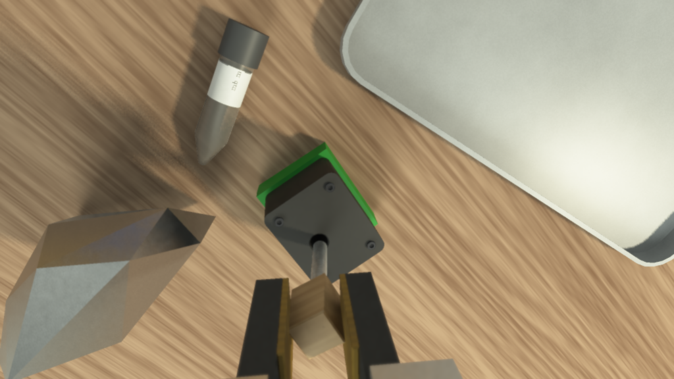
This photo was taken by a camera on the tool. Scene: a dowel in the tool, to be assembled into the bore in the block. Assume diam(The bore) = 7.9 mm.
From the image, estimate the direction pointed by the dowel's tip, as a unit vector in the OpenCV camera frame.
[-0.02, -0.32, 0.95]
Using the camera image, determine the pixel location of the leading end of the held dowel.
(320, 247)
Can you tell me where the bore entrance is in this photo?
(319, 242)
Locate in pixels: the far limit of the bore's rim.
(321, 250)
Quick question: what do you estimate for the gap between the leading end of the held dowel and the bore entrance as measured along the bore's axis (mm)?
4 mm
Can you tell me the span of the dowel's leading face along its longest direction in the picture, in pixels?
14 px
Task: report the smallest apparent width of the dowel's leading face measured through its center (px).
12 px
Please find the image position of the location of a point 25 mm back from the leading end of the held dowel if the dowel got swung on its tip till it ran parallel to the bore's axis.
(327, 277)
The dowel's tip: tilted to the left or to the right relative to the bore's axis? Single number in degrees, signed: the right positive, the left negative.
8
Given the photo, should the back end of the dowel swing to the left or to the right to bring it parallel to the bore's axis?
Right
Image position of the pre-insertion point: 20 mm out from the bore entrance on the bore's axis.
(325, 265)
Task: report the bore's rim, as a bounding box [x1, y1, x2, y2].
[310, 234, 328, 250]
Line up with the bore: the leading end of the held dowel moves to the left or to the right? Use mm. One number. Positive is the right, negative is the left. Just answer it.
0
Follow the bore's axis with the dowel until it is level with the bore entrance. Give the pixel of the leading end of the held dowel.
(318, 242)
